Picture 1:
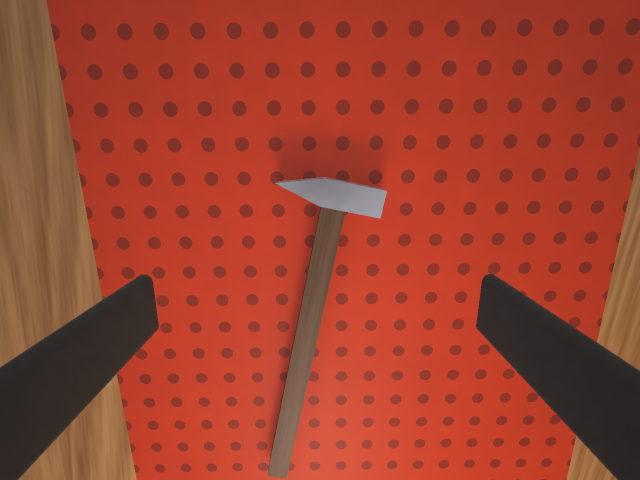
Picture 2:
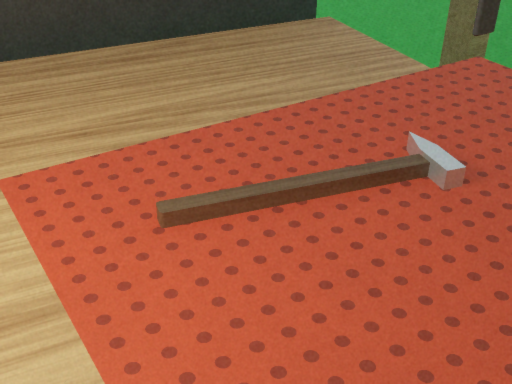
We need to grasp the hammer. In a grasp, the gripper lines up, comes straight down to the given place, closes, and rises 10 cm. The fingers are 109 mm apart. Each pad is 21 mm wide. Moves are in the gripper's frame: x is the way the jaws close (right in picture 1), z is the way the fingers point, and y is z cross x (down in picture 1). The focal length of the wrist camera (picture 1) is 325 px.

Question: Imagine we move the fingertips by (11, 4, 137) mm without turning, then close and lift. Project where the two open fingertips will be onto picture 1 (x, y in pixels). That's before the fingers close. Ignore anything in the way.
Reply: (259, 228) and (404, 228)

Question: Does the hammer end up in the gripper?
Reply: Yes

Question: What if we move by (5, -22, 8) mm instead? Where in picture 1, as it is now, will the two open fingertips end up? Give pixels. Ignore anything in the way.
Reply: (176, 234) and (488, 234)

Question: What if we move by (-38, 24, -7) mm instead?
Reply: (43, 377) and (366, 376)

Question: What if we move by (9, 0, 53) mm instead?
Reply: (227, 256) and (445, 256)

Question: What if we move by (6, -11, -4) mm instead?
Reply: (168, 276) and (506, 276)
